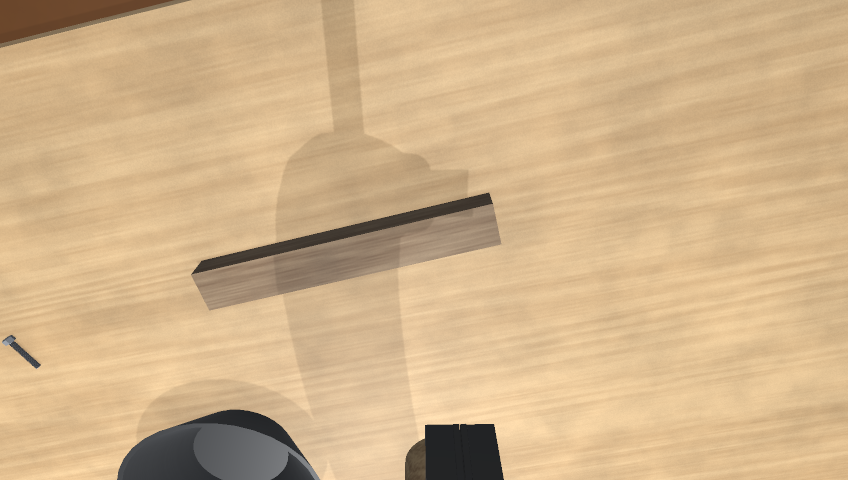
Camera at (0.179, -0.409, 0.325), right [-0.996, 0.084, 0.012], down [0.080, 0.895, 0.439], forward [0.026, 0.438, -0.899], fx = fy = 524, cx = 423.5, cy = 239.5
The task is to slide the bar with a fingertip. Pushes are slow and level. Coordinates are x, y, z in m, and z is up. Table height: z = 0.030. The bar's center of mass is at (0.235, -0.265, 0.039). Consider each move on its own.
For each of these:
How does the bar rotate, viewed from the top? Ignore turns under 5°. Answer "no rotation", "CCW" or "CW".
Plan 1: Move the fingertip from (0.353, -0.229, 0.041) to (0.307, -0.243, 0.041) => no rotation
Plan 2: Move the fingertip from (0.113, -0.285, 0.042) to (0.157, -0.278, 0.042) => no rotation
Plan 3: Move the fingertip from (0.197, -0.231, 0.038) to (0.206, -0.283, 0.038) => CCW
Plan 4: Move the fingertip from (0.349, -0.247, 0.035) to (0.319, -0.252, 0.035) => no rotation
